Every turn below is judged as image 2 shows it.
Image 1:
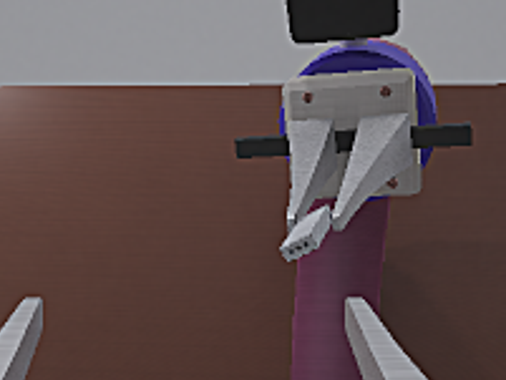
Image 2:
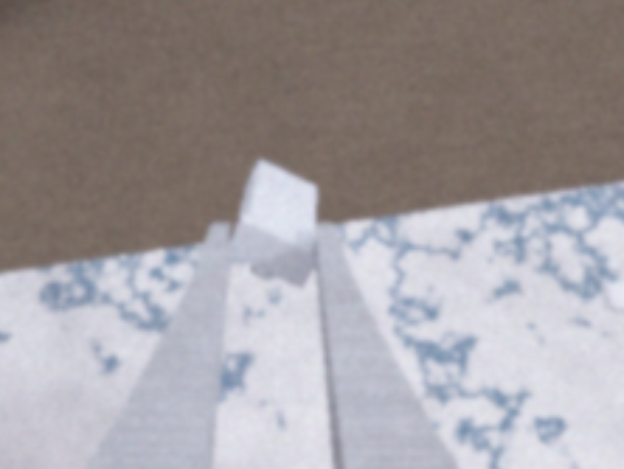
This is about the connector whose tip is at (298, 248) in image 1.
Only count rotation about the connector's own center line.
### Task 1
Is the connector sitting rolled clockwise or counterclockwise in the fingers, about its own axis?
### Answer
clockwise
